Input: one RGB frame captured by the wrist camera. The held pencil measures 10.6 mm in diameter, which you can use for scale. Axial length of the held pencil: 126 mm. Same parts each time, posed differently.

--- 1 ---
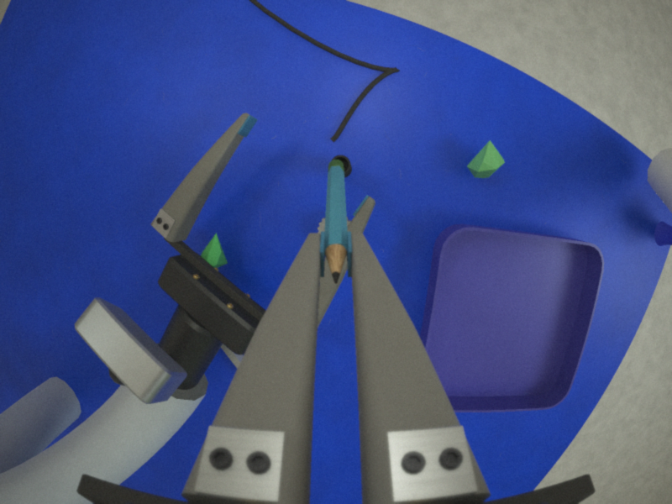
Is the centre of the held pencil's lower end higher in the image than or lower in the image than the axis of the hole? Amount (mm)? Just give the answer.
1.3 mm lower
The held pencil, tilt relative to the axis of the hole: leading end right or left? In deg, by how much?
3 degrees left

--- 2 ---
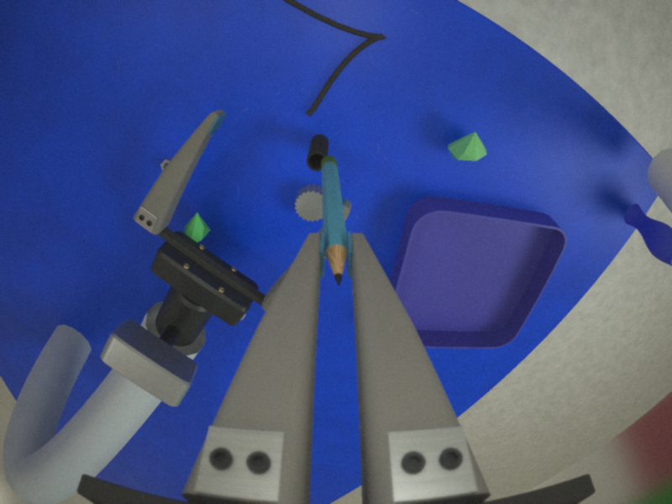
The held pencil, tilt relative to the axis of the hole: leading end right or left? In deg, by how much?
3 degrees left

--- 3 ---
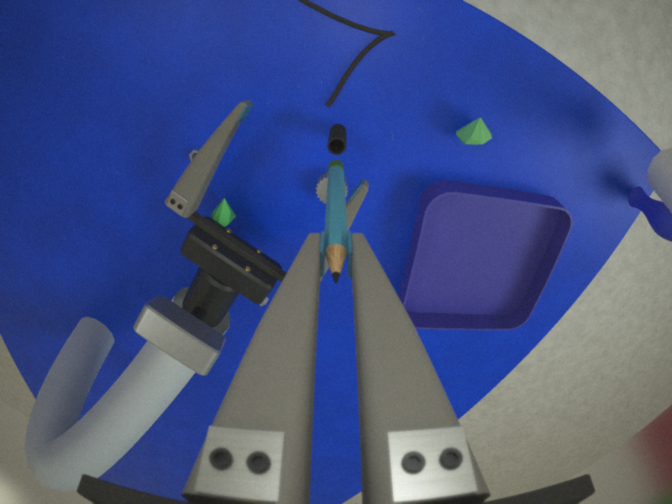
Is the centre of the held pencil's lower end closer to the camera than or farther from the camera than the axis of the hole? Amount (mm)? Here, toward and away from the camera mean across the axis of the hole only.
6.2 mm farther
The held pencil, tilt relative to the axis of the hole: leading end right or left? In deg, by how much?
2 degrees left

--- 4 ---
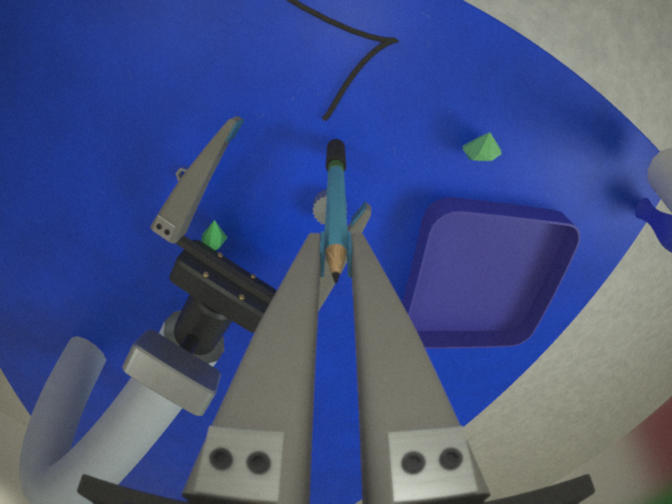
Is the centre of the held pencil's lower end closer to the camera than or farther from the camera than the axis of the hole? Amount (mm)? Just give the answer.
0.0 mm
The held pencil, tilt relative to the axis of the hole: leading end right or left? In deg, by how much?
0 degrees

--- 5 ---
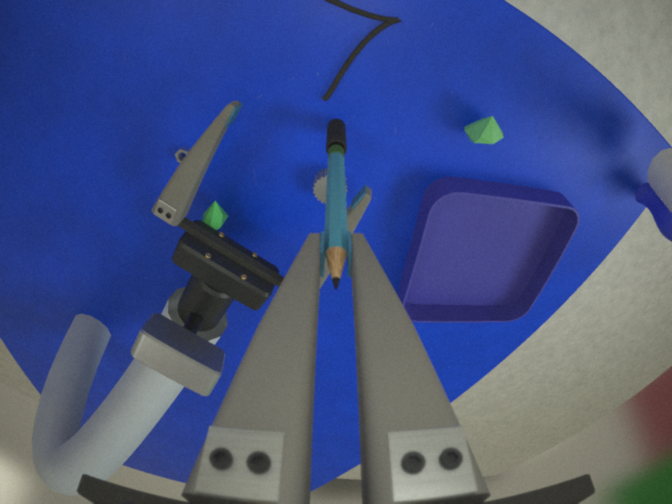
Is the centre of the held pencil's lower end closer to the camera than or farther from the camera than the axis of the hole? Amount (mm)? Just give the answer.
0.2 mm closer
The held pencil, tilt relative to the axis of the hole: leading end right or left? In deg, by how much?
0 degrees

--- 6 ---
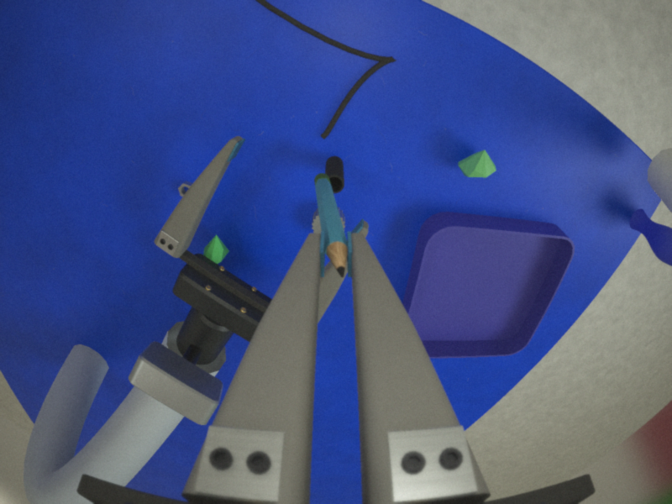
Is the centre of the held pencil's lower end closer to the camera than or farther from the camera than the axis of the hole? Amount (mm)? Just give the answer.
4.0 mm closer
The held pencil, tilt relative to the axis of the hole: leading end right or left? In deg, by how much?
5 degrees left

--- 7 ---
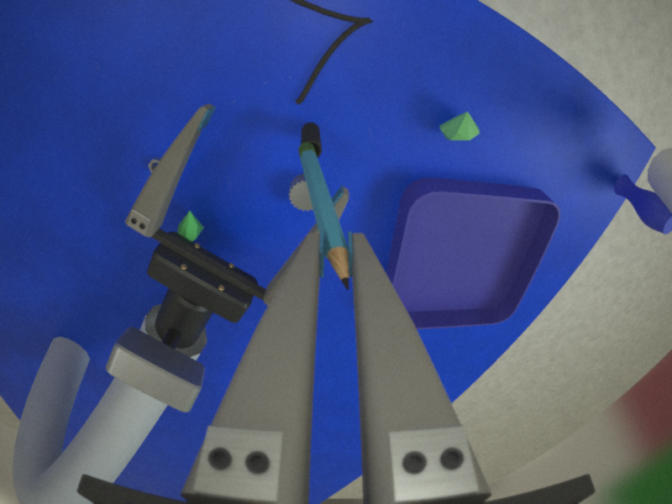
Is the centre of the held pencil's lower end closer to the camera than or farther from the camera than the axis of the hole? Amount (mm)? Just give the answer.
1.7 mm closer
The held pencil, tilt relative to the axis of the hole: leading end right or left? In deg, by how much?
7 degrees left
